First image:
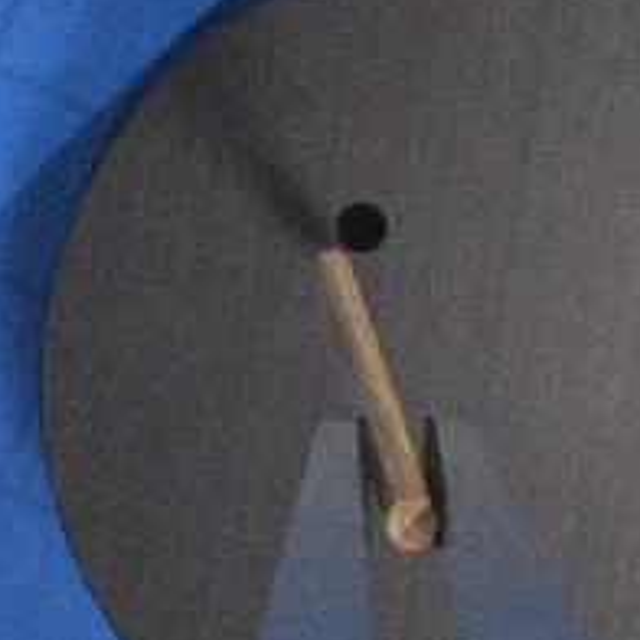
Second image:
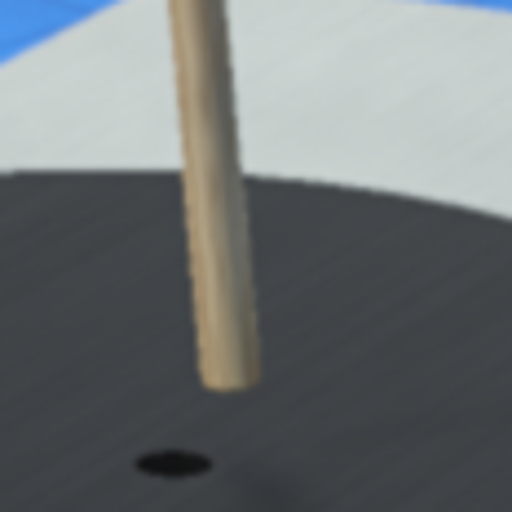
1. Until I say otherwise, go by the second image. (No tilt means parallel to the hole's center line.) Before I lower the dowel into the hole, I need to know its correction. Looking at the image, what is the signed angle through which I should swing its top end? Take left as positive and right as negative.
-5°

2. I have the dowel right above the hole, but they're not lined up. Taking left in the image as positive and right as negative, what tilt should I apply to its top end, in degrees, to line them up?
-5°

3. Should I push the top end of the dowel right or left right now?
Right

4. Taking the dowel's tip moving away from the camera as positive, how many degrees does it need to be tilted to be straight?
2°

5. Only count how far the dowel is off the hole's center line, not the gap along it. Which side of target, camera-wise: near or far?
Far.

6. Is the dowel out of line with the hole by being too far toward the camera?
No

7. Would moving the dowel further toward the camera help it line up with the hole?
Yes

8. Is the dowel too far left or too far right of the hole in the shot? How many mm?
Right, 5 mm

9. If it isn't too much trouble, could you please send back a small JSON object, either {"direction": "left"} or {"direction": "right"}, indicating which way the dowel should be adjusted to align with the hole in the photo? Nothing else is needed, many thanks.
{"direction": "left"}
